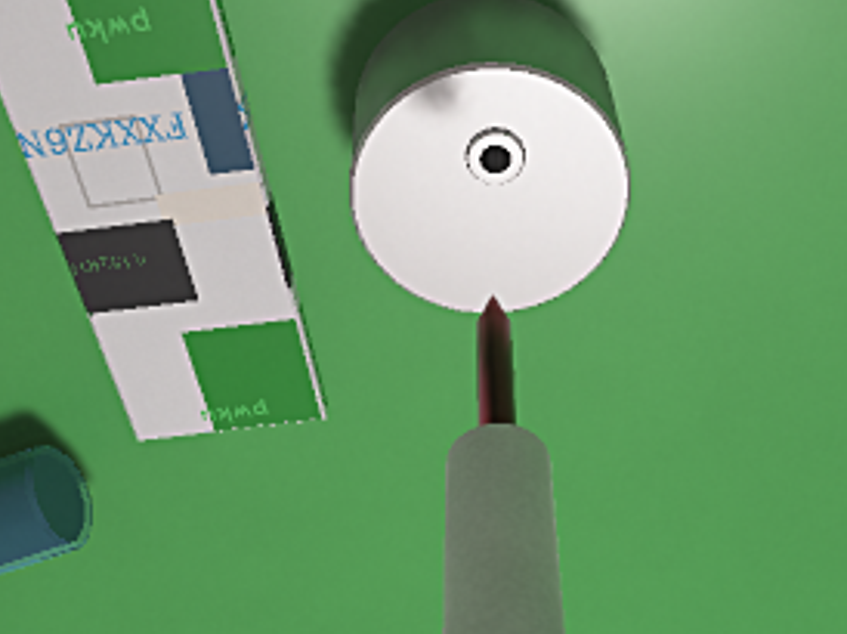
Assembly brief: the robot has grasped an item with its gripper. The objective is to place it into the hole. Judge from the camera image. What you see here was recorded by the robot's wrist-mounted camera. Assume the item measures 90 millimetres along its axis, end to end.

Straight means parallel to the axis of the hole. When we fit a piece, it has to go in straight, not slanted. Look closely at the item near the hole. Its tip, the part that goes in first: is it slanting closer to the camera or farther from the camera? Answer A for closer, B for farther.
B
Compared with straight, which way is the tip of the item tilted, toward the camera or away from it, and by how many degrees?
Away from the camera, 2°
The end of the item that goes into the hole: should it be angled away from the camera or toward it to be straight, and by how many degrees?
Toward the camera, 2°
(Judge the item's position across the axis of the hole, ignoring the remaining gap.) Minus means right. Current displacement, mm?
2 mm
